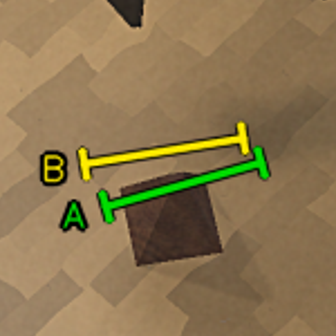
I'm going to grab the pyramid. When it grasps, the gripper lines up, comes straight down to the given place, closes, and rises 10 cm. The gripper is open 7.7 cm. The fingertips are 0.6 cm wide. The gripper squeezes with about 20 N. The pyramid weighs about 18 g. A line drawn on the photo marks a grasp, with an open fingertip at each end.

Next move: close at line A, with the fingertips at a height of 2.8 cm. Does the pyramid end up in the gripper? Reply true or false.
true
